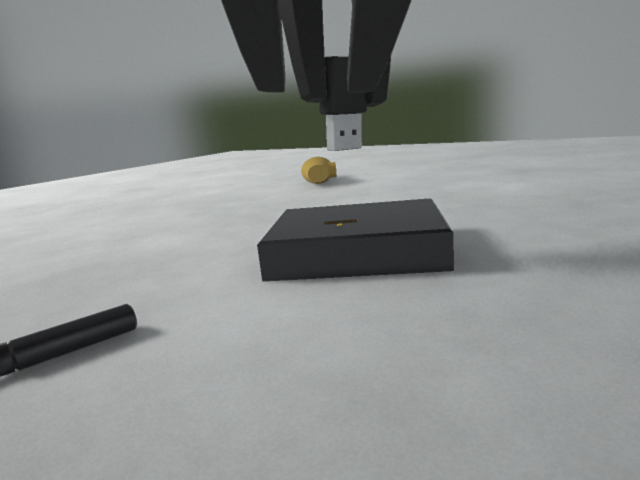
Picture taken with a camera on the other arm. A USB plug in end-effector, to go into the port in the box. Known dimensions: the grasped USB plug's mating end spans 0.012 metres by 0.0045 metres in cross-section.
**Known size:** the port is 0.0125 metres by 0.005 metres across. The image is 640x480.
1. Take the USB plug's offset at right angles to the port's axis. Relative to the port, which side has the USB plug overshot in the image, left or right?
Right

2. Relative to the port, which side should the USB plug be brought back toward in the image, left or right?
Left

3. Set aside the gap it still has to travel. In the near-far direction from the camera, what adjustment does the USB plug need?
Move it farther from the camera.

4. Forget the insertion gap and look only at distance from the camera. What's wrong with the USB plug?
Too close to the camera.

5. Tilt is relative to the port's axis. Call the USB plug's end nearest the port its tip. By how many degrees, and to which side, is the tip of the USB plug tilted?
3° to the left

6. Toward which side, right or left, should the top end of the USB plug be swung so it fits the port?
left

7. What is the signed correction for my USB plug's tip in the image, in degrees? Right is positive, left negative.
3°
